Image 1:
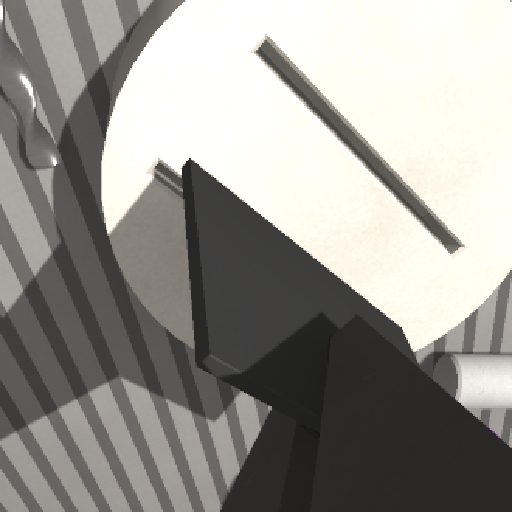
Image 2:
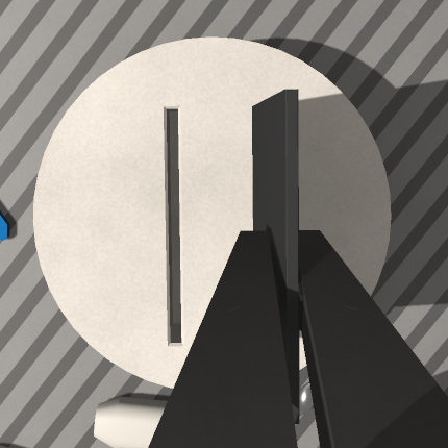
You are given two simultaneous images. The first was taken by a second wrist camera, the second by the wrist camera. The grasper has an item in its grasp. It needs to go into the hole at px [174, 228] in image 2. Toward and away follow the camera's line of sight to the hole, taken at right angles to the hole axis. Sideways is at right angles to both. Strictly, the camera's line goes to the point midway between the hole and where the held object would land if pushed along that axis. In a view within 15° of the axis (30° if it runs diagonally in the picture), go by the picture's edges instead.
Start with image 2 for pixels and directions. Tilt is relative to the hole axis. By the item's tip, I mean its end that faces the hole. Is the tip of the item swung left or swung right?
It's swung left.
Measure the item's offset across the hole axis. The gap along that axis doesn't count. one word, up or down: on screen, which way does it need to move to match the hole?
down
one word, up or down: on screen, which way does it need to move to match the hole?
down
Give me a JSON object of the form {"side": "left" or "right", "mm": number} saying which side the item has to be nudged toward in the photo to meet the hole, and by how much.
{"side": "left", "mm": 21.1}
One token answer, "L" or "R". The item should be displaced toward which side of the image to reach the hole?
L
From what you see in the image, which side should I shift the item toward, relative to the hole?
The left
